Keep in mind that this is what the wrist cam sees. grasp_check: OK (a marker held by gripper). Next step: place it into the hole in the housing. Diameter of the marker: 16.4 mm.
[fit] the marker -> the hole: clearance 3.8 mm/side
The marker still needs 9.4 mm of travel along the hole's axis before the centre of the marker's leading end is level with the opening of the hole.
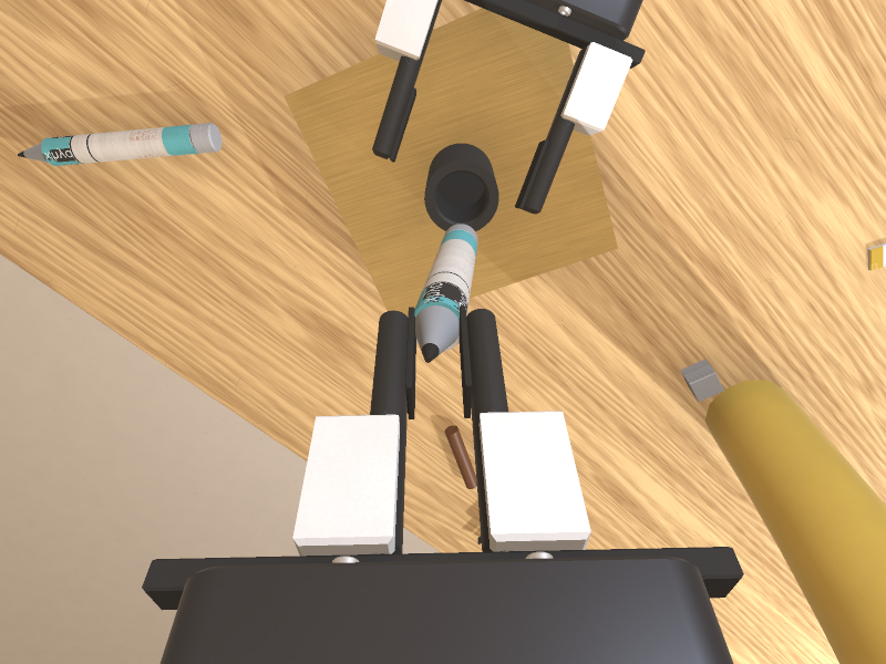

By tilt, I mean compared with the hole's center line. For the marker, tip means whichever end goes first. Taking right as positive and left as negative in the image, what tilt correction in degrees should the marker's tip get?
-4°
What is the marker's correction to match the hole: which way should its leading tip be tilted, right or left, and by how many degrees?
Left, 4 degrees
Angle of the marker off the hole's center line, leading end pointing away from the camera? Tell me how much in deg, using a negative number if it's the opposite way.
5
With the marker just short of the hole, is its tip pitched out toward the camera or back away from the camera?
Back away from the camera
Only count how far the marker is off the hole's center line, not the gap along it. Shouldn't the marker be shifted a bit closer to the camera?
Yes
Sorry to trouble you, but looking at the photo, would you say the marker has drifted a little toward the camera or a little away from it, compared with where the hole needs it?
away
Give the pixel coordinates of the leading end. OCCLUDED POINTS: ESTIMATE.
(460, 240)
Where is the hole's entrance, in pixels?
(461, 198)
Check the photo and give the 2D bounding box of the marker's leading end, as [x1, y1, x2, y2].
[445, 225, 476, 255]
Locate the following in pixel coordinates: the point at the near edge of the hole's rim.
(460, 172)
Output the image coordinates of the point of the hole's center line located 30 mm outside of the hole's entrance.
(462, 218)
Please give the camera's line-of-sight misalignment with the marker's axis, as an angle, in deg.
15 degrees
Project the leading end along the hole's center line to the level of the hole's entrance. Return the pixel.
(460, 234)
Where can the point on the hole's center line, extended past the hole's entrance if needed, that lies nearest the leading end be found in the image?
(461, 204)
